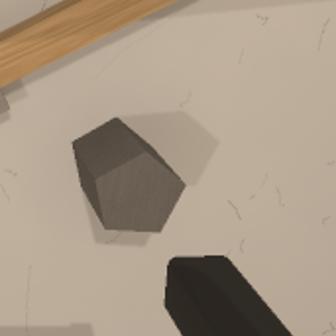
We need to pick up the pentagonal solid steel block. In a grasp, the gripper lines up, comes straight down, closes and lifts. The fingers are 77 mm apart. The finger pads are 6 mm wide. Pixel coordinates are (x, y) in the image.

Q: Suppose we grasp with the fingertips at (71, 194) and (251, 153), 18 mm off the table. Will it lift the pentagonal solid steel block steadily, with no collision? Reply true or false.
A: true
